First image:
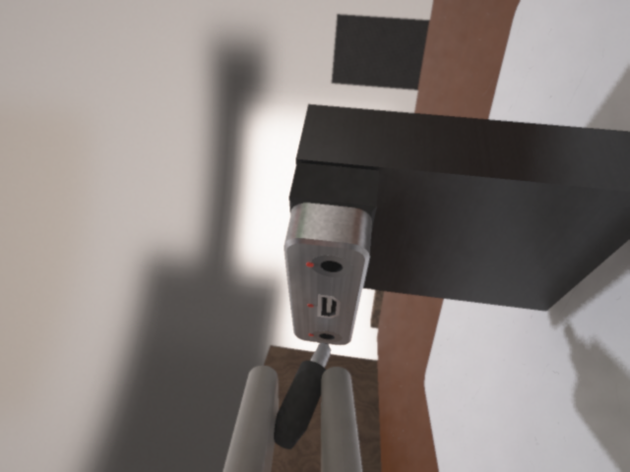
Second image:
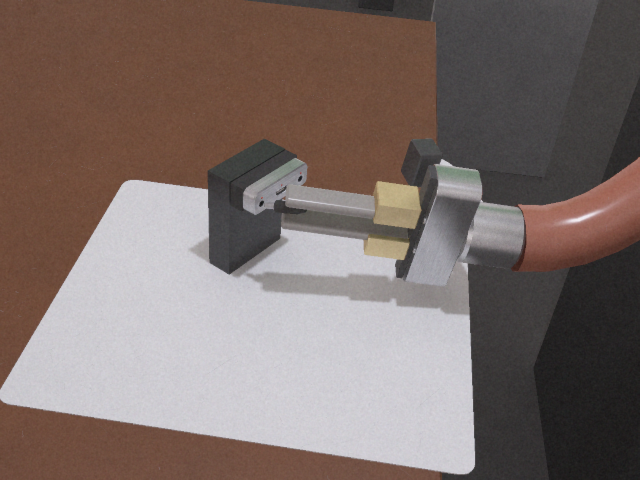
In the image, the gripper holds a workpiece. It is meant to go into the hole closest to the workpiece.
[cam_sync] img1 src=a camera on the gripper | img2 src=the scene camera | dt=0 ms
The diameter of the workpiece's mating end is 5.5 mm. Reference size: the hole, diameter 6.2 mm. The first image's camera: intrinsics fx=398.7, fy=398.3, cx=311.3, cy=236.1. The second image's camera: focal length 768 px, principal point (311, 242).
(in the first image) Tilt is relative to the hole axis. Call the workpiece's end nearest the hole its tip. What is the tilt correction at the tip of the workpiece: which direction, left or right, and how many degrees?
Left, 14°
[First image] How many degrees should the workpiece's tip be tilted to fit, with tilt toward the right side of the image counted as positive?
-14°
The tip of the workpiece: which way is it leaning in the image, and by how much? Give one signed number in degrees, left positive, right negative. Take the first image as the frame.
-14°
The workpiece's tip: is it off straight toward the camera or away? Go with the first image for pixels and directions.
Away, by 15°.
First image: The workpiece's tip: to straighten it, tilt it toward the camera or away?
Toward, by 15°.
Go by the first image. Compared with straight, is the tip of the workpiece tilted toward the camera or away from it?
The tip is tilted 15° away from the camera.
